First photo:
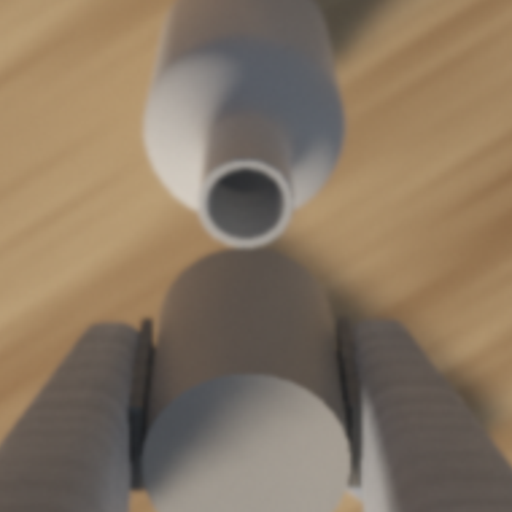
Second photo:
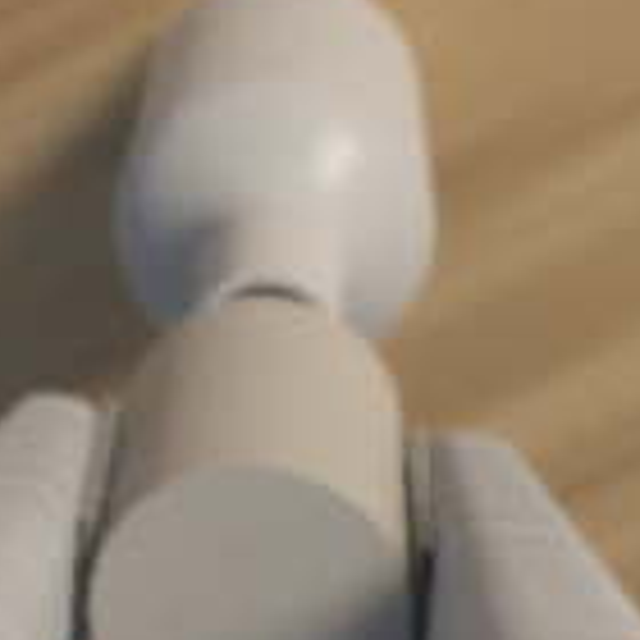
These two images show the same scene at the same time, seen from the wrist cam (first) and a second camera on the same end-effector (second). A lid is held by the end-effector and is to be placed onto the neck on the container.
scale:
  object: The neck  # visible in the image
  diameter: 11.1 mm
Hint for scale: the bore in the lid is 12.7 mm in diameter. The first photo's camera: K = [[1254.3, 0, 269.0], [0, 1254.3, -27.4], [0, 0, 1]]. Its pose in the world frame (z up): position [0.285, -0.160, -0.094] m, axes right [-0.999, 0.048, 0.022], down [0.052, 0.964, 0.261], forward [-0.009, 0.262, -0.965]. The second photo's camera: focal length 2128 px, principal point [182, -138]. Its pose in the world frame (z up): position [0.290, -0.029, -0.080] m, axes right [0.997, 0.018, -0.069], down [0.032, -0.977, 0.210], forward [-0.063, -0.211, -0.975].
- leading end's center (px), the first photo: [245, 324]
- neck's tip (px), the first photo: [245, 203]
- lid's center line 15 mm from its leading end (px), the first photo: [245, 413]
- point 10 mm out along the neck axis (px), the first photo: [246, 244]
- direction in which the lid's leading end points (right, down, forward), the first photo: [-0.02, -0.26, 0.97]
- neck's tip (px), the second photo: [265, 342]
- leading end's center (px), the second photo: [263, 421]
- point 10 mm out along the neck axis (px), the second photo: [261, 404]
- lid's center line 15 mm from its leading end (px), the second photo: [254, 543]
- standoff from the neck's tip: 20 mm
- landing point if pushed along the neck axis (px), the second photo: [271, 296]
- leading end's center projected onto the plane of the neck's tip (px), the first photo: [244, 233]
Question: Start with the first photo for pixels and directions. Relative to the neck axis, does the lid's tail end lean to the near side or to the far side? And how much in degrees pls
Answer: 0°
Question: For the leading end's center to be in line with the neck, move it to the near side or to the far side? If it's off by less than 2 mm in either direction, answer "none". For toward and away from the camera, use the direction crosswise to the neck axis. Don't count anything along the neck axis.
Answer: near side
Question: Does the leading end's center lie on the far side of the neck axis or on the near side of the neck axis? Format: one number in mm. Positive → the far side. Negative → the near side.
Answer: 4
